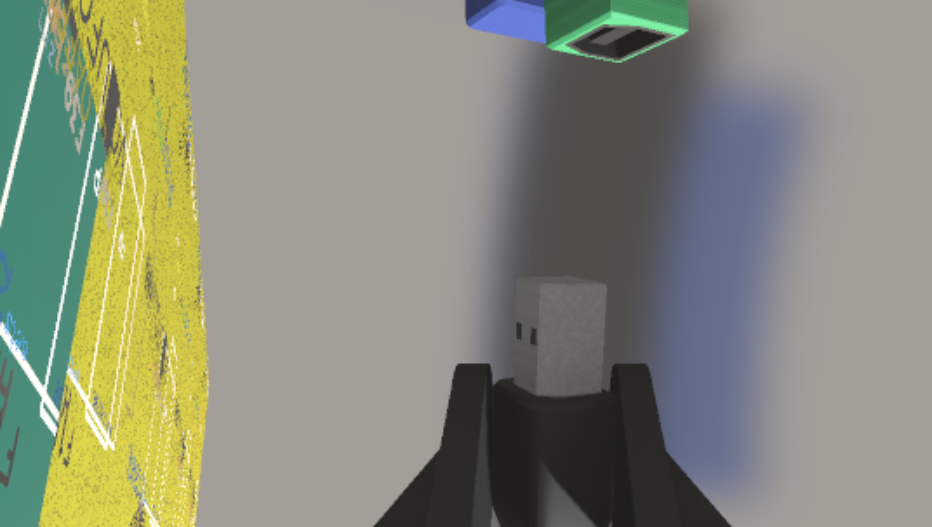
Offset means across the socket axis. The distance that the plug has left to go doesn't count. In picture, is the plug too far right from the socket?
No
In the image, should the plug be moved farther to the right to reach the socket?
Yes
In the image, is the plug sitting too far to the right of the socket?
No
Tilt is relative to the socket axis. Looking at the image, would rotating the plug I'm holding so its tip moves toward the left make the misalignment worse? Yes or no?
No
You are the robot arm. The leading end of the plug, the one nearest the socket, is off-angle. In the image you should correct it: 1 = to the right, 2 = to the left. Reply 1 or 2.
2
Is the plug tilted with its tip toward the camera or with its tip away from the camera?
It's tilted 7.4° with its tip toward the camera.
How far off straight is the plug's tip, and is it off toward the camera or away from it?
7.4°, toward the camera
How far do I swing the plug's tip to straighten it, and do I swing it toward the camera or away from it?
7.4°, away from the camera
